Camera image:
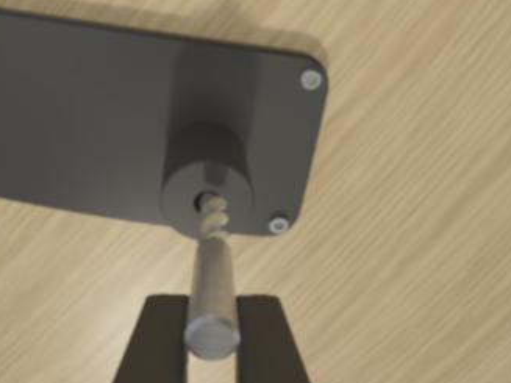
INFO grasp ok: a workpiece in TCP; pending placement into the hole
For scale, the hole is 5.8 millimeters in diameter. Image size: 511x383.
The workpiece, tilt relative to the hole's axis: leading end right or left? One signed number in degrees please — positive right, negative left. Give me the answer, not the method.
1
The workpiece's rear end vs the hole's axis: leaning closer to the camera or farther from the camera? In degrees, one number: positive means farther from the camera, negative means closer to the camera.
-18
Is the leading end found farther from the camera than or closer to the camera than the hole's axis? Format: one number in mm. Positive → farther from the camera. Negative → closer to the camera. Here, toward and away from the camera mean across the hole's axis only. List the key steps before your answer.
Leading end at (213, 201), hole at (207, 203)
Gap along the axis ≈ 2.9 mm
Pushed straight in, it lands at (213, 194)
Its miss has a component of 8.6 px closer to the camera
Scale that way ≈ 4.12 px/mm
Offset = 8.6 / 4.12 = 2.1 mm
Final answer: -2.1
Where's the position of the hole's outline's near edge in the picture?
(206, 191)
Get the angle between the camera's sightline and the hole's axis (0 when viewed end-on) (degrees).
30°
